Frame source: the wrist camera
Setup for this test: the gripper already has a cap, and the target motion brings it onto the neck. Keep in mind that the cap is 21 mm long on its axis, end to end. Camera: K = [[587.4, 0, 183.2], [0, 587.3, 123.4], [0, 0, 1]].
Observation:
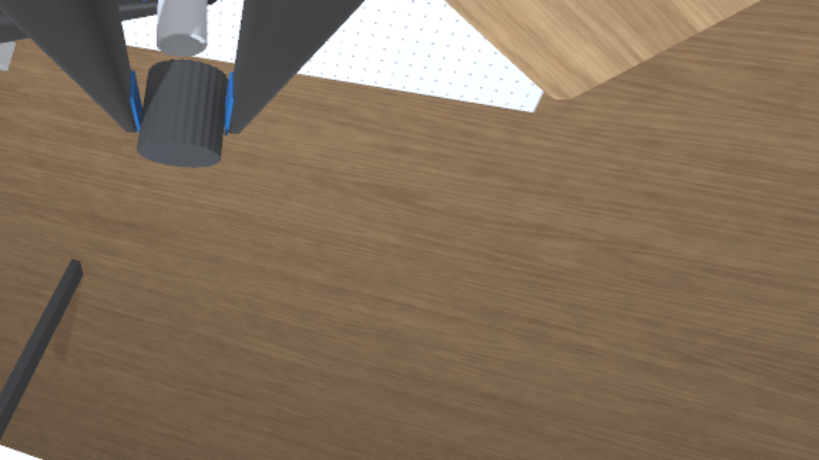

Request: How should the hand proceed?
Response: Tilt the cap's rear end 6° right, pivoting on its leading end. Shift the cap 1.8 mm left and 2.8 mm closer to the camera. Then slide it straight on.
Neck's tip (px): (181, 45)
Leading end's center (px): (188, 77)
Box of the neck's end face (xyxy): [156, 33, 207, 57]
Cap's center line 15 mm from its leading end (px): (181, 133)
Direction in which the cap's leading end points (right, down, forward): [0.11, -0.93, 0.34]
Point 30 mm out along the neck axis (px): (179, 159)
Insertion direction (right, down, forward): [0.02, -0.94, 0.34]
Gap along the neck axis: 7.5 mm
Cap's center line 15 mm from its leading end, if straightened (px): (187, 133)
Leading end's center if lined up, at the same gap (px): (181, 72)
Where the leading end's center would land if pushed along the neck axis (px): (188, 51)
